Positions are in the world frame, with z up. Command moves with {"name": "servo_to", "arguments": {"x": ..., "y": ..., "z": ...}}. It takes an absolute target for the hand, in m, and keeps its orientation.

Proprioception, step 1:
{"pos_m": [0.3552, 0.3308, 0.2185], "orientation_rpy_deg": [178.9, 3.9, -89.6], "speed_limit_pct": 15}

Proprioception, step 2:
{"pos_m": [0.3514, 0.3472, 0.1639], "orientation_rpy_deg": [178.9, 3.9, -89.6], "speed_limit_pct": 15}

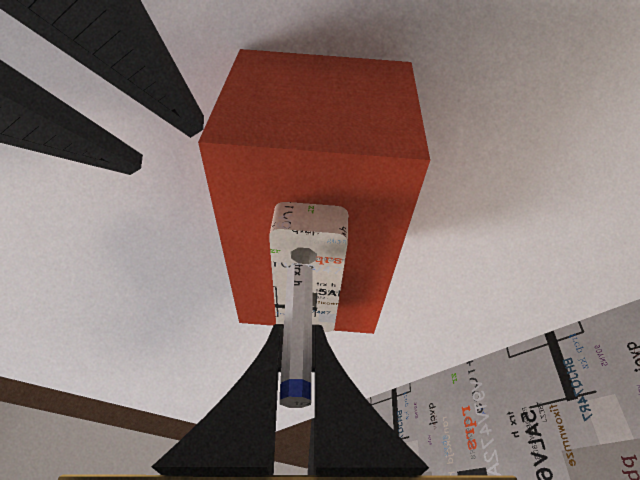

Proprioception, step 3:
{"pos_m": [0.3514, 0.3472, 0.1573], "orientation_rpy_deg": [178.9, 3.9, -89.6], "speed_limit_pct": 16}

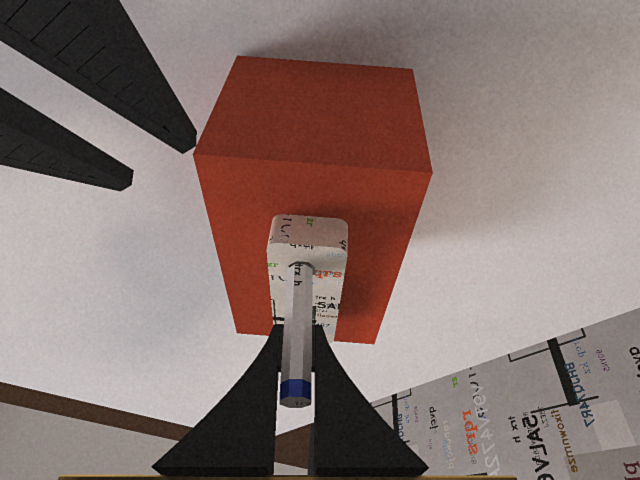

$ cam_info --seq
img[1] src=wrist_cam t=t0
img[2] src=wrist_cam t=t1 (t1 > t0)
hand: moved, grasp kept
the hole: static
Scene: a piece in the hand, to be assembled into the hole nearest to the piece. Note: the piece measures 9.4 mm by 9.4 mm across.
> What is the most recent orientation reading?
[178.9, 3.9, -89.6]

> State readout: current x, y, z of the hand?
[0.3514, 0.3472, 0.1573]

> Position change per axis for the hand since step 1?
[-0.0038, 0.0164, -0.0612]
